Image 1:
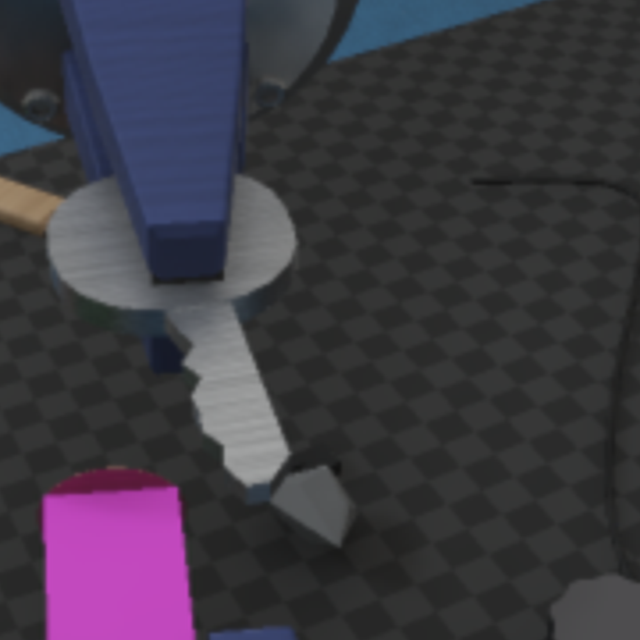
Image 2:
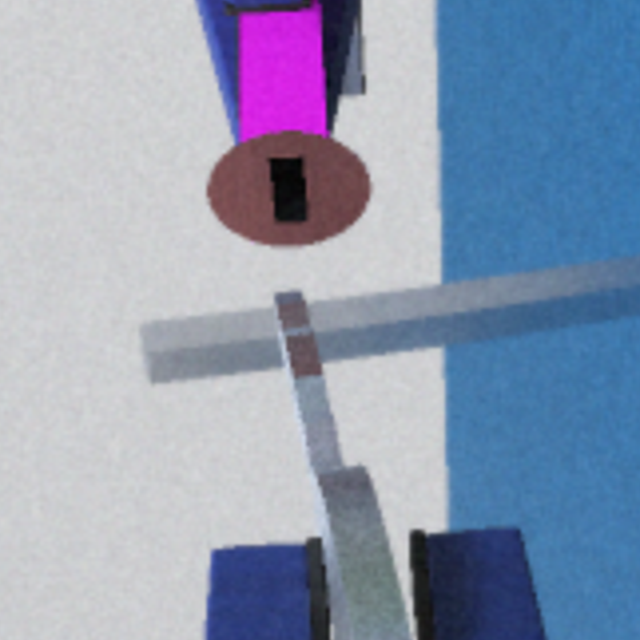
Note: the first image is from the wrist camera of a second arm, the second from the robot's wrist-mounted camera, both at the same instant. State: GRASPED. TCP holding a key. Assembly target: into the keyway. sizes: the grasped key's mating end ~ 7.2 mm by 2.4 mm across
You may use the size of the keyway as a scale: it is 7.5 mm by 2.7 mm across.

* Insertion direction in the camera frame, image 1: [0.06, 0.58, -0.81]
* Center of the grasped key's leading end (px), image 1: (258, 493)

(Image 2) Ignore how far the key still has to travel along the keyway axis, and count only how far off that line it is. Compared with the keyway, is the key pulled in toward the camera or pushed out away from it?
Pushed out

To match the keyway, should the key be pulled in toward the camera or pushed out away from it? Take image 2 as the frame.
Pulled in
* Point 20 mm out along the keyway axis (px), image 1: (100, 352)

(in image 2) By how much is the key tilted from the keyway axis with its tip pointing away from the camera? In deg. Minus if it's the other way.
+7

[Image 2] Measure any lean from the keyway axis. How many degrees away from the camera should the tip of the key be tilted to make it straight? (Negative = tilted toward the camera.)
-7°
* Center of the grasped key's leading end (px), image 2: (288, 301)
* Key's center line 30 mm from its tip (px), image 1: (188, 294)
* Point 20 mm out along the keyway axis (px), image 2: (297, 383)
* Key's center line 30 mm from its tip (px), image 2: (349, 565)
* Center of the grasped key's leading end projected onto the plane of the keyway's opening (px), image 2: (287, 297)

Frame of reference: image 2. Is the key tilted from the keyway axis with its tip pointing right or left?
Left

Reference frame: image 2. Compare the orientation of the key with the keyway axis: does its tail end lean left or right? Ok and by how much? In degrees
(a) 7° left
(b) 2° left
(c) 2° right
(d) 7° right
d
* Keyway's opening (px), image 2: (289, 190)
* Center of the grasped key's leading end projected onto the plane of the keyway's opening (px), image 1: (258, 496)
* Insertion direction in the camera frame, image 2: [-0.08, -0.58, 0.81]
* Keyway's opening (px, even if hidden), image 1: (112, 515)

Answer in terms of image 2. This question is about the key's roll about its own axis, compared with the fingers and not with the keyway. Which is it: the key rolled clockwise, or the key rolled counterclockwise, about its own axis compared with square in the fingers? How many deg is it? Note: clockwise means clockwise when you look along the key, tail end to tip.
0°

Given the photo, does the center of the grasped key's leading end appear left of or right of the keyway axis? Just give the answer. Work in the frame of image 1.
Right
